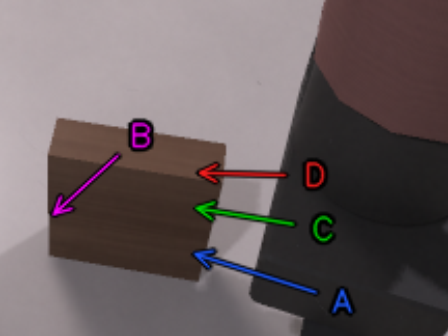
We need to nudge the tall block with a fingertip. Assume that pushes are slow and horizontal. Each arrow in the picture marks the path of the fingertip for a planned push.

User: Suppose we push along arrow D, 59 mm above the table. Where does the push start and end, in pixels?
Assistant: From (285, 175) to (200, 172)

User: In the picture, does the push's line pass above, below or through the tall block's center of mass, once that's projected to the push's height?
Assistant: Through it

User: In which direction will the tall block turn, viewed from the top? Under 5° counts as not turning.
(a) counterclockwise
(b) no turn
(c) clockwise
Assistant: b
